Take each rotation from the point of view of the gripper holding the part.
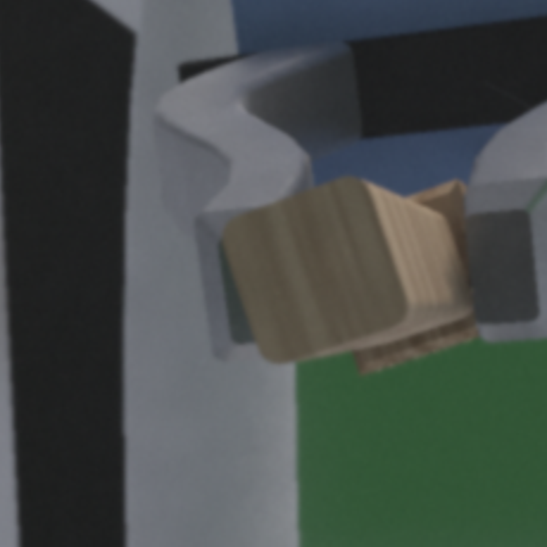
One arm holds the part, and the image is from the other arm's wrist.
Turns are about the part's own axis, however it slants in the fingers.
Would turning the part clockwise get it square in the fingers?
no

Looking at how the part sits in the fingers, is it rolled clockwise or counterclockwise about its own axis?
clockwise

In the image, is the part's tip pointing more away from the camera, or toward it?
toward
